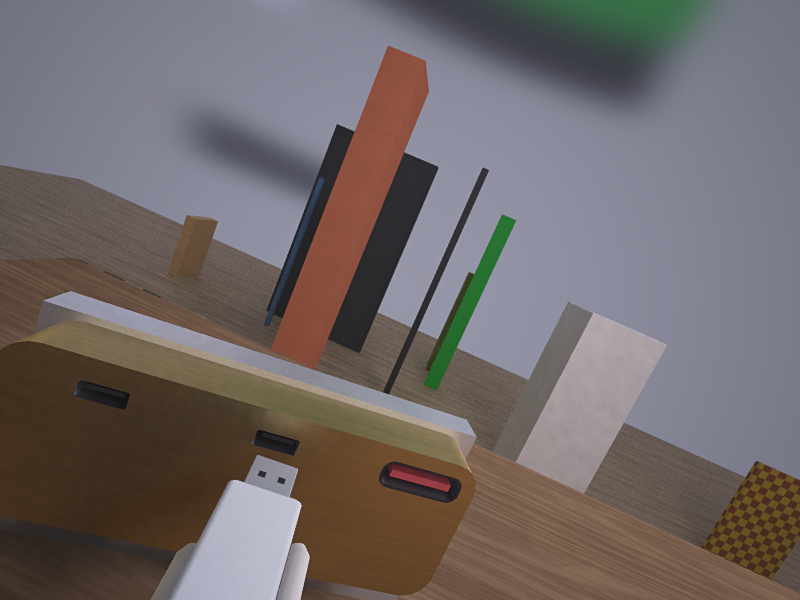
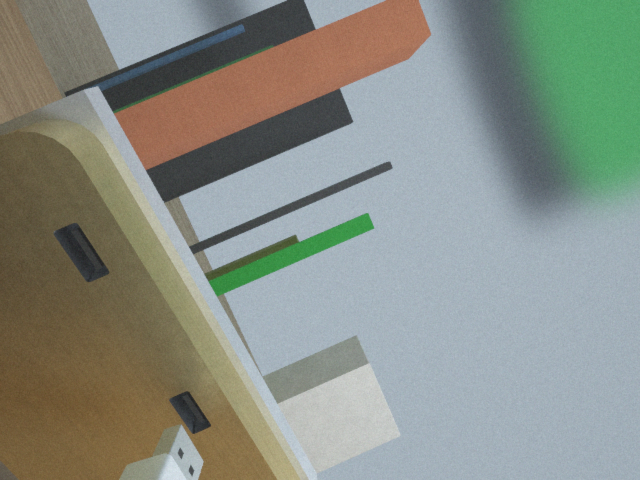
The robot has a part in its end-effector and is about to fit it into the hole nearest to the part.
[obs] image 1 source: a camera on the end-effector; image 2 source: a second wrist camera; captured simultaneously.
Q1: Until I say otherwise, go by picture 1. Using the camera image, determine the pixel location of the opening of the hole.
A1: (276, 442)
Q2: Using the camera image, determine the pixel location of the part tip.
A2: (275, 466)
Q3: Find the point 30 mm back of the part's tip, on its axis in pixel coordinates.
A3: (232, 577)
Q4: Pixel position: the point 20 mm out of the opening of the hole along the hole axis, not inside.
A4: (264, 491)
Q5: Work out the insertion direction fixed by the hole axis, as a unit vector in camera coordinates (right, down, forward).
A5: [-0.15, -0.23, 0.96]
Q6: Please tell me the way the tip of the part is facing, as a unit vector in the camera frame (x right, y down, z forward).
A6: [0.00, -0.34, 0.94]
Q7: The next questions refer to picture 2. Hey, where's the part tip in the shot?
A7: (184, 445)
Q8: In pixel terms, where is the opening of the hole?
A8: (190, 413)
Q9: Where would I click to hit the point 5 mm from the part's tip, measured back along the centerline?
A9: (177, 462)
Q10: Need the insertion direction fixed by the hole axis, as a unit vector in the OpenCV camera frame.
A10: [-0.19, -0.36, 0.91]
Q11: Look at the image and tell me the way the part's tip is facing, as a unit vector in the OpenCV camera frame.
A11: [0.00, -0.34, 0.94]
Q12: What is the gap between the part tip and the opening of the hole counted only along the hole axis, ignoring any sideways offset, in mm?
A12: 8 mm
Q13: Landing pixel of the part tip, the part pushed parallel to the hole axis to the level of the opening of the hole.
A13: (187, 420)
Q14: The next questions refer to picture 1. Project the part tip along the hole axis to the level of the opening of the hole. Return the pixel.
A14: (279, 449)
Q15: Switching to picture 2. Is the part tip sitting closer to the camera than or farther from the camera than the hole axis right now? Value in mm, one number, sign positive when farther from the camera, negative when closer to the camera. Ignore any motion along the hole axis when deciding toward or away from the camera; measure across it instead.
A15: 2
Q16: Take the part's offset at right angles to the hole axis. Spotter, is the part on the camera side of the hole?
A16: No
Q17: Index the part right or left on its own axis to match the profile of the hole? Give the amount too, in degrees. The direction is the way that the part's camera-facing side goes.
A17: Left, 1 deg
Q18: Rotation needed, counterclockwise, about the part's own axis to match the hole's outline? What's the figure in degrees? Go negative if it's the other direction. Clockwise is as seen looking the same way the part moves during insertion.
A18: 1
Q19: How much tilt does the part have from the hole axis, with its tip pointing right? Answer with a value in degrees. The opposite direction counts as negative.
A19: 11
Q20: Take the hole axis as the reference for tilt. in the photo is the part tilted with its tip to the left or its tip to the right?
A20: right
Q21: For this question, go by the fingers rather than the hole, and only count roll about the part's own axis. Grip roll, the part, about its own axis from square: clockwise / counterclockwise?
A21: Clockwise
